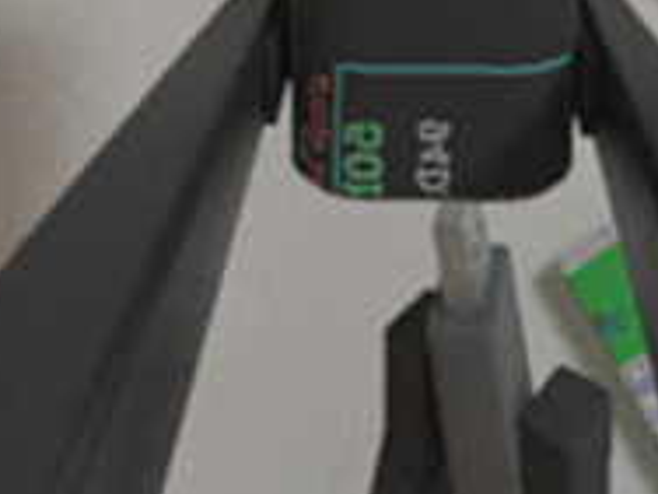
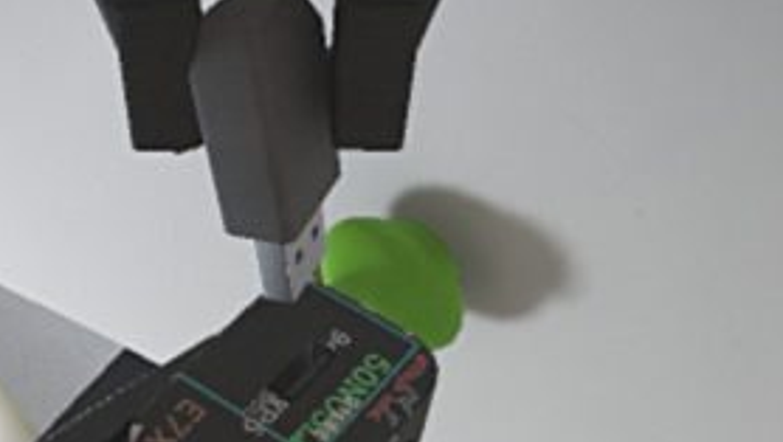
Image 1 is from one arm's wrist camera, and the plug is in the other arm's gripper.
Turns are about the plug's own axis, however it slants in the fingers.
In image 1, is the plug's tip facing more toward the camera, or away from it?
Toward
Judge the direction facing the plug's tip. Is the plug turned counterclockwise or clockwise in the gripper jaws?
Counterclockwise
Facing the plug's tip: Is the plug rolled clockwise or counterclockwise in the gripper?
Counterclockwise
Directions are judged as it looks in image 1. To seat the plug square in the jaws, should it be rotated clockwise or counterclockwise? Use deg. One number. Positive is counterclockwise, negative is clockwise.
-24.9
